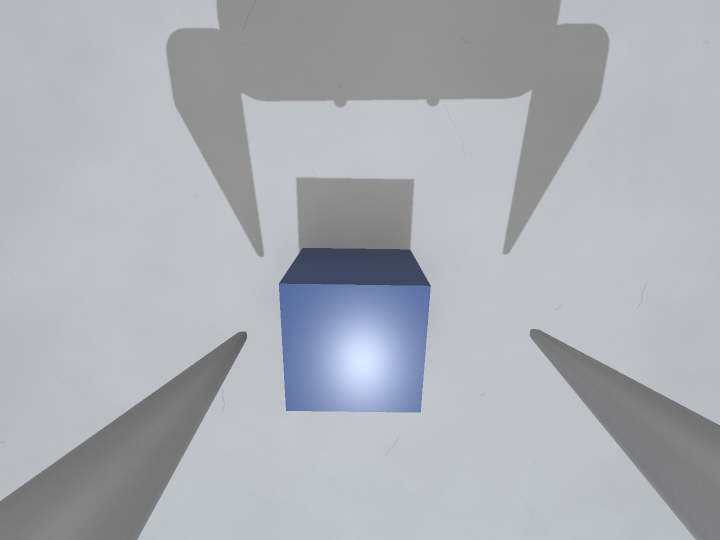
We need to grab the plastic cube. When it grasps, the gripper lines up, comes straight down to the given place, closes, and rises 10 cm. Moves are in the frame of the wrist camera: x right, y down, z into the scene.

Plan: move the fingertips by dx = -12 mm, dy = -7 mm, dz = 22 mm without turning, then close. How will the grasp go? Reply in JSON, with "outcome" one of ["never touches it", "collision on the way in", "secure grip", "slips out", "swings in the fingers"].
{"outcome": "secure grip"}

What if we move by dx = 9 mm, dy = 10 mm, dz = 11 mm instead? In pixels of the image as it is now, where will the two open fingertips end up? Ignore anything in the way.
(276, 353) and (537, 351)

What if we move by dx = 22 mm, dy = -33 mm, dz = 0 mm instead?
(305, 248) and (588, 246)
